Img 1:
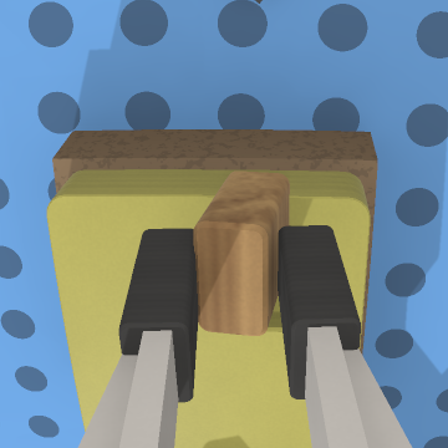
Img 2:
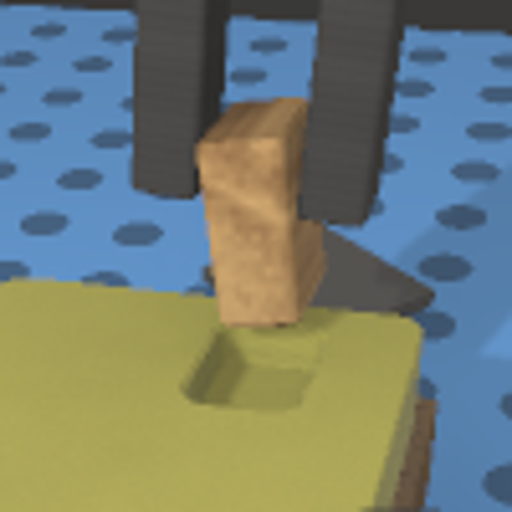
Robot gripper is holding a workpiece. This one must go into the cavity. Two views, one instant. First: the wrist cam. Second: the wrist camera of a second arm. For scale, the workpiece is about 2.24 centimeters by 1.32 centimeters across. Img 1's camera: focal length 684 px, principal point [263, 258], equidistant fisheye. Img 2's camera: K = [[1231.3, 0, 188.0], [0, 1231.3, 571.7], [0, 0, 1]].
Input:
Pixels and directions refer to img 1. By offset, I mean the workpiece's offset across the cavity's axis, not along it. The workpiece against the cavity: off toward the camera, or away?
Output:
toward the camera

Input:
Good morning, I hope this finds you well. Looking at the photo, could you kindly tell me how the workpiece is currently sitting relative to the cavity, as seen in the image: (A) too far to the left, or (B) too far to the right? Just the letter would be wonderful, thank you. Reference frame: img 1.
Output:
A

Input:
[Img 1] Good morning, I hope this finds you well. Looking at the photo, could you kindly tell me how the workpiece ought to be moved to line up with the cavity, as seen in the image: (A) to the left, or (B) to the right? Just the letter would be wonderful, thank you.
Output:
B

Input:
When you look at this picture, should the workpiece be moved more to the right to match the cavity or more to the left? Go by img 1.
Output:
right

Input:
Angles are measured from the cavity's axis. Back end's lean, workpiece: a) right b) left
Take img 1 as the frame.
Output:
b
